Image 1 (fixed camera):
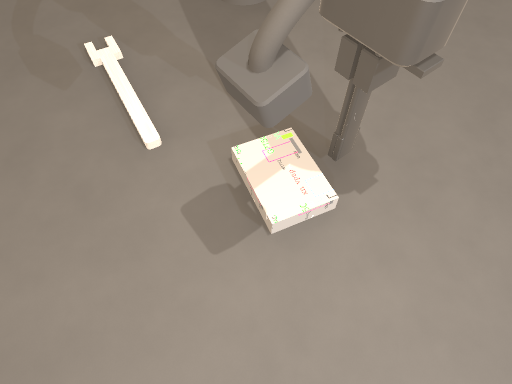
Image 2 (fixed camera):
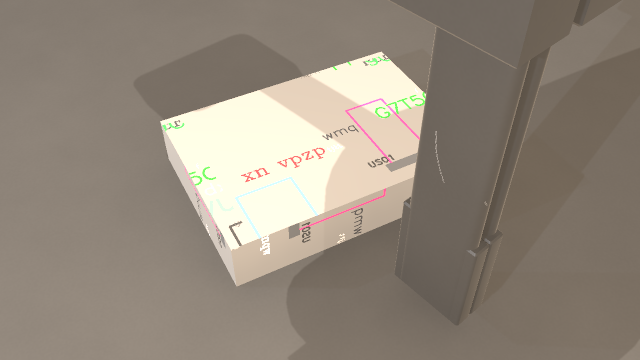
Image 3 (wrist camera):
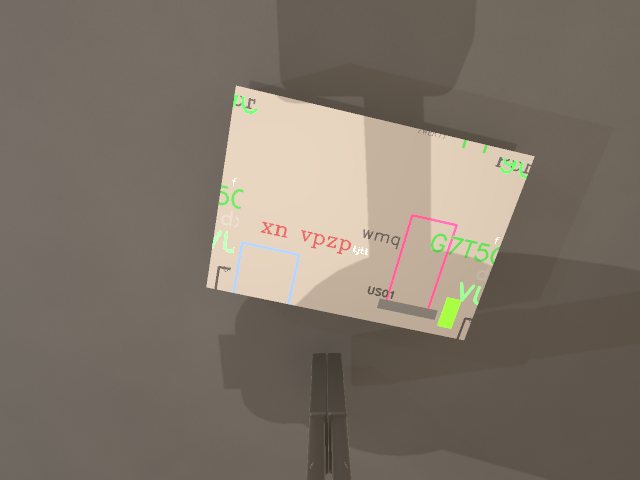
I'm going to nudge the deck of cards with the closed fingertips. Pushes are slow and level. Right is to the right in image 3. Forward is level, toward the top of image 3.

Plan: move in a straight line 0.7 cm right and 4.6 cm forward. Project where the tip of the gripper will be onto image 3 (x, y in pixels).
[347, 269]

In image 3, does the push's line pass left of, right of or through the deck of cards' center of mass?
Through it

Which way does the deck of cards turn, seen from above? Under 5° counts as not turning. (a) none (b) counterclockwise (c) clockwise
a

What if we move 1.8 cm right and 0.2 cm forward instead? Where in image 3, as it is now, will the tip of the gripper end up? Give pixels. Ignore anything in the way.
[373, 375]
